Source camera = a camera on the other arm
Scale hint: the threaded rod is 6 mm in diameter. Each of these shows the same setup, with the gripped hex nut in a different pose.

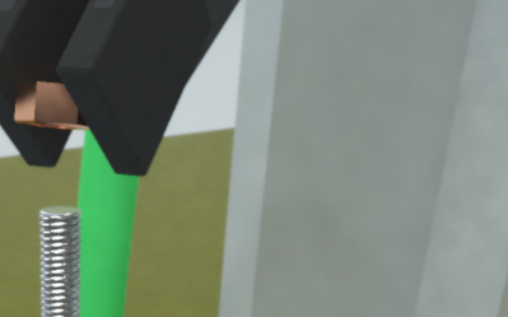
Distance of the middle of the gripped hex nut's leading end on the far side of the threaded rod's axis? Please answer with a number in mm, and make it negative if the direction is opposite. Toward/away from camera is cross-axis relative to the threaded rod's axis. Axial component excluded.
1.2

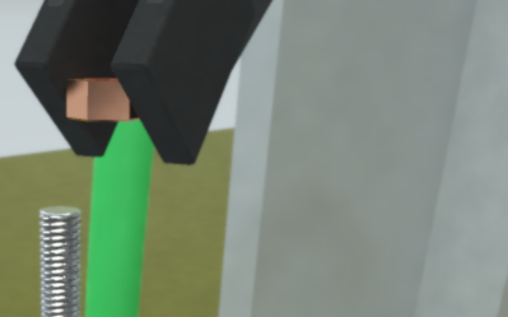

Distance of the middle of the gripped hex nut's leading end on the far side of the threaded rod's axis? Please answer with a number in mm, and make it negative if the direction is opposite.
4.8

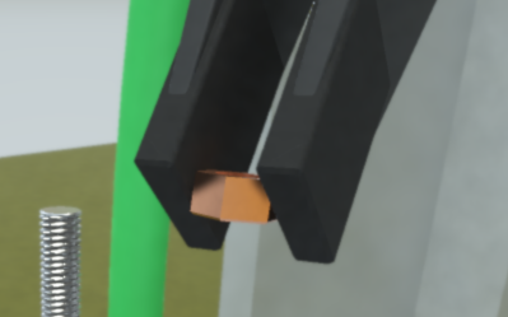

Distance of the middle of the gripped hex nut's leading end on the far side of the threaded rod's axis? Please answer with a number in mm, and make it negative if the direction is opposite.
-11.4

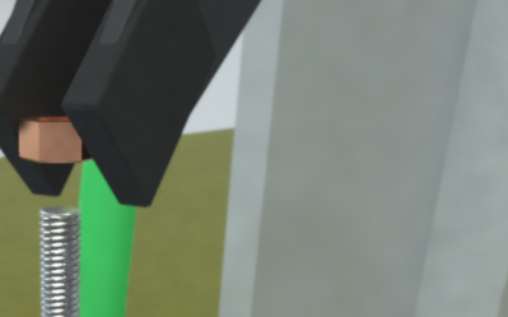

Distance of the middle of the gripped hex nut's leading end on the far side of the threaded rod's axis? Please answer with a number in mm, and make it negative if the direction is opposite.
0.0

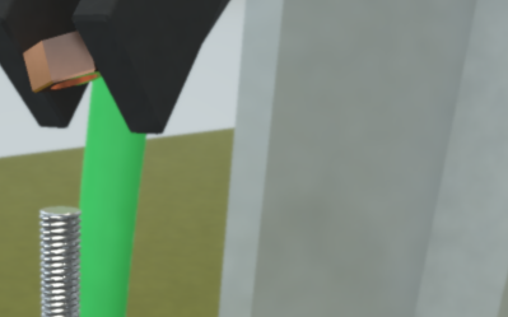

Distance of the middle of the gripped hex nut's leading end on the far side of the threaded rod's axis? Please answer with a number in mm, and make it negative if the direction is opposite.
-0.7

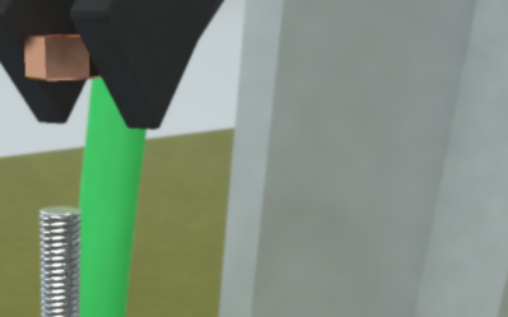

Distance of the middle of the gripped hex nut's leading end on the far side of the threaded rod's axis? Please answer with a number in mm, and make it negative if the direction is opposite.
1.6

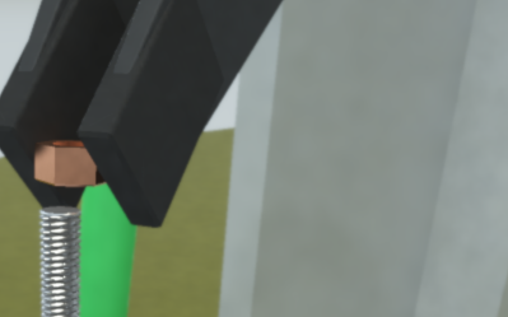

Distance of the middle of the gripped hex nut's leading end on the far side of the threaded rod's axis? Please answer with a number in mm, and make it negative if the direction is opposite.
3.1

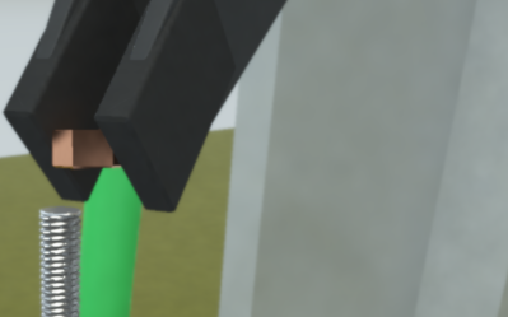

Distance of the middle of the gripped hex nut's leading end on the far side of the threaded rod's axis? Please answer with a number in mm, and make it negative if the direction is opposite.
6.3
